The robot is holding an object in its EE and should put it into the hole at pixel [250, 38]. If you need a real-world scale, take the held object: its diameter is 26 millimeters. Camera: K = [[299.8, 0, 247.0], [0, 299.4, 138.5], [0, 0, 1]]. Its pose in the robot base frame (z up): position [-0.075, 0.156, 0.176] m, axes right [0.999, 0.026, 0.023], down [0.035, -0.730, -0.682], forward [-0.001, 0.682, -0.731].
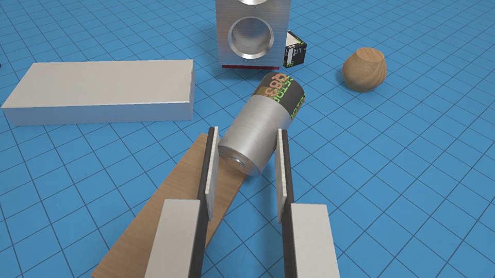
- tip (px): [284, 89]
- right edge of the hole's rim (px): [270, 37]
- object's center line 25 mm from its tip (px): [262, 123]
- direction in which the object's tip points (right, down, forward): [0.51, -0.78, 0.37]
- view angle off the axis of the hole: 28 degrees
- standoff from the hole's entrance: 5.11 cm
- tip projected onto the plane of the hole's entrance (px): [279, 42]
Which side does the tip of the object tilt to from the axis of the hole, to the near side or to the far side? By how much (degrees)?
15 degrees to the near side
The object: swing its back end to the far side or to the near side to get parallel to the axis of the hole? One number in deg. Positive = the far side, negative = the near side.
-15
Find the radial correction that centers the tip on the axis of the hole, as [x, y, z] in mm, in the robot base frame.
[-19.5, 0.0, 1.8]
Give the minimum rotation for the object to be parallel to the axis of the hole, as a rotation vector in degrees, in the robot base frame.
[-16, 0, 29]
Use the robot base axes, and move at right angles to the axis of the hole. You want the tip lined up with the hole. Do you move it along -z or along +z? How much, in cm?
0.18 cm +z
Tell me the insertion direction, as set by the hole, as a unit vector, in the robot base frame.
[0.00, 1.00, 0.00]
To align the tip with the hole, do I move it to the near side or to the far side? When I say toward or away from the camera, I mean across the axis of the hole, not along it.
near side
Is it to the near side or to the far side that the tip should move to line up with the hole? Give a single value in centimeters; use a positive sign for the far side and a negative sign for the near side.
-0.36
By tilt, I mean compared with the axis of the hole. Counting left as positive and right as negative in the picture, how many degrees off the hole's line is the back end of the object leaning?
30°
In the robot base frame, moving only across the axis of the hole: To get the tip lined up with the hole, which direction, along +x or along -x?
-x
